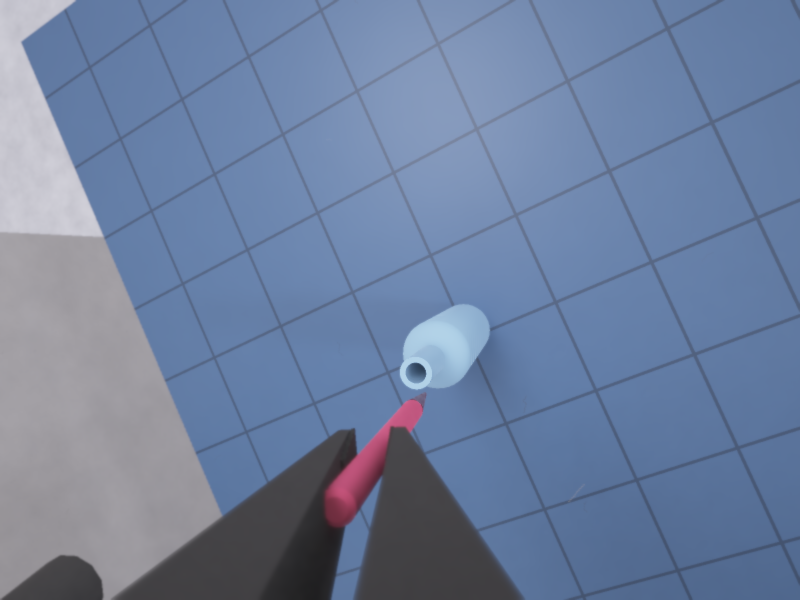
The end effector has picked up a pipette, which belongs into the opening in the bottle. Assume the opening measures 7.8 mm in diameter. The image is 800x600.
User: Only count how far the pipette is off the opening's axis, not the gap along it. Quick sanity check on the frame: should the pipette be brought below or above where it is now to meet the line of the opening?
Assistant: Above
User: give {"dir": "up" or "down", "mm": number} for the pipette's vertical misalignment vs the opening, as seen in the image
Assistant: {"dir": "down", "mm": 2.7}
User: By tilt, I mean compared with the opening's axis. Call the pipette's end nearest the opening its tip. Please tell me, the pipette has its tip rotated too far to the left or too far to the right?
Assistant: Too far to the left.
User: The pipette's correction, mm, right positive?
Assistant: -7.3 mm
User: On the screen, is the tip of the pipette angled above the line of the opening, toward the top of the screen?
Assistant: No
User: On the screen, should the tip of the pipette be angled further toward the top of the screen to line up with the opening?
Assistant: Yes
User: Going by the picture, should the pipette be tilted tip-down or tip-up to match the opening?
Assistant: tip-up
